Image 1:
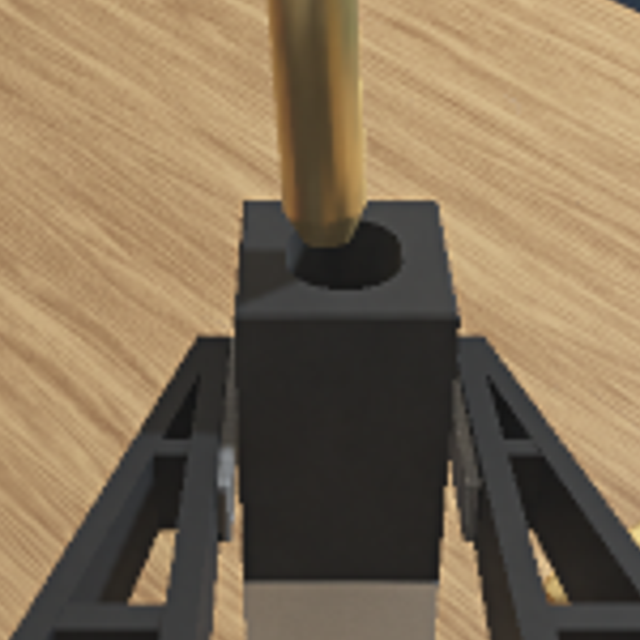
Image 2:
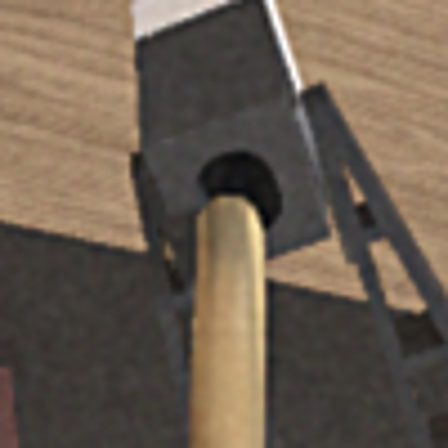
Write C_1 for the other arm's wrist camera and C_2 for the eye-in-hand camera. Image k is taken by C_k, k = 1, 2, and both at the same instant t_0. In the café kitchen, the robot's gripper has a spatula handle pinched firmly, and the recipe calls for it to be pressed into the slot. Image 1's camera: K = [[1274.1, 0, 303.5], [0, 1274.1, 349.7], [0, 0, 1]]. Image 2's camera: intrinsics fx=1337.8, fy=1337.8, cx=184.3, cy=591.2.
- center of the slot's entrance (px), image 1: x=343, y=252
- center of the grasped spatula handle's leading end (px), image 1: x=326, y=233
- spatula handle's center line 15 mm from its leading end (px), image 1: x=318, y=96
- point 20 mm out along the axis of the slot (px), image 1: x=347, y=76
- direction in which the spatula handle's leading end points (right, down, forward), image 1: [0.06, 0.86, 0.50]
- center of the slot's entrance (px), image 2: x=239, y=196
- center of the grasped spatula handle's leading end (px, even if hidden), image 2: x=231, y=217
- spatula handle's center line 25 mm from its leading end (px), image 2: x=229, y=311
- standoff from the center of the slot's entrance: 3 mm
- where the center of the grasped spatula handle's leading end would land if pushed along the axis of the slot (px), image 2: x=230, y=207
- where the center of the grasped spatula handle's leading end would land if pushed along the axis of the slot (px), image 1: x=326, y=258
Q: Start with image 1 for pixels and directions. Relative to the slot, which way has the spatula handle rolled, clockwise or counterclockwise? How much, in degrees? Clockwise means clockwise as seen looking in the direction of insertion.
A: 2.3° clockwise
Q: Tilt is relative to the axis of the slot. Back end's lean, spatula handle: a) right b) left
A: b
